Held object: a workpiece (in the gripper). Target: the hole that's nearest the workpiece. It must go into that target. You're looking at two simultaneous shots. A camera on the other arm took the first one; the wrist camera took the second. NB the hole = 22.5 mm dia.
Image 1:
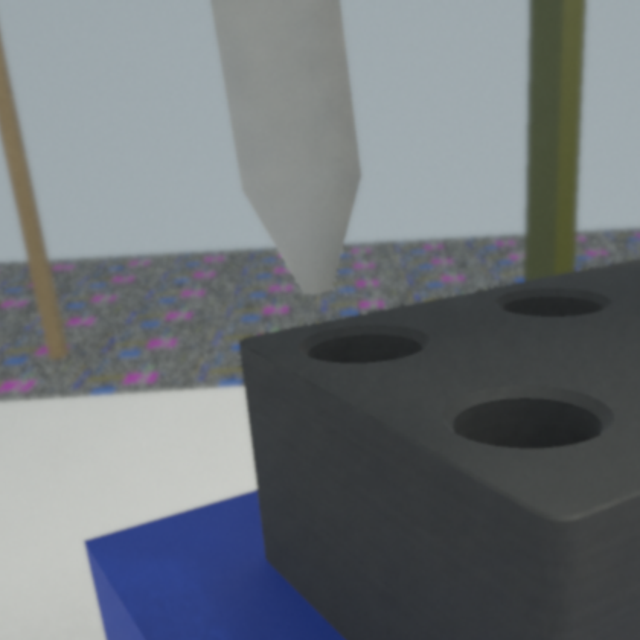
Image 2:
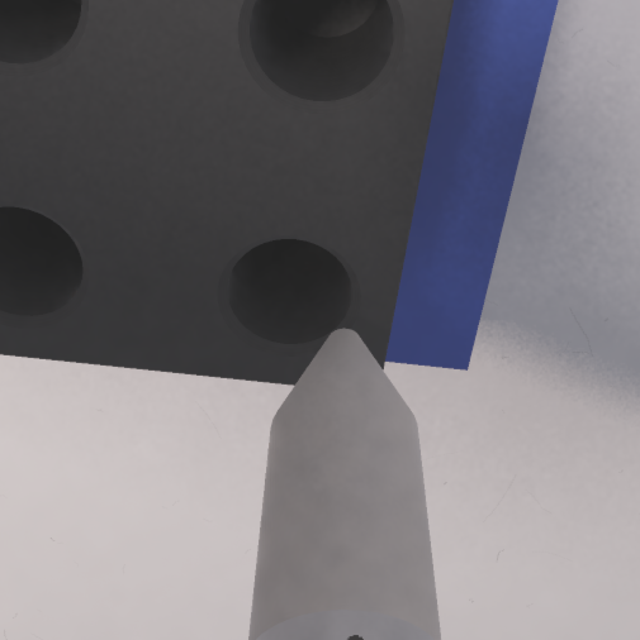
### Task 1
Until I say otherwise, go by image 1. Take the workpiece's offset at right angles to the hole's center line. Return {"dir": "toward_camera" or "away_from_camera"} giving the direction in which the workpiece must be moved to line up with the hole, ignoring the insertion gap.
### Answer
{"dir": "away_from_camera"}
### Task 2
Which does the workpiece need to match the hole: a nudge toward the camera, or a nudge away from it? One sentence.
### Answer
It needs a nudge away from the camera.
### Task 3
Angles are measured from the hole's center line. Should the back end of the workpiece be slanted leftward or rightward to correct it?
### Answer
It should be slanted rightward.
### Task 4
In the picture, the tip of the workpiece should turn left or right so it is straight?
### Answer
left
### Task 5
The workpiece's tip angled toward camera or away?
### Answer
toward
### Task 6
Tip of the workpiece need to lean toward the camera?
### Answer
No
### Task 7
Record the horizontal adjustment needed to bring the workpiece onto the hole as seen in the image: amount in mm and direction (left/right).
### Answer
8.1 mm right
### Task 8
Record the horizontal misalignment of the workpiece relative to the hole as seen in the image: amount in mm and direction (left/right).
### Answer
8.1 mm left
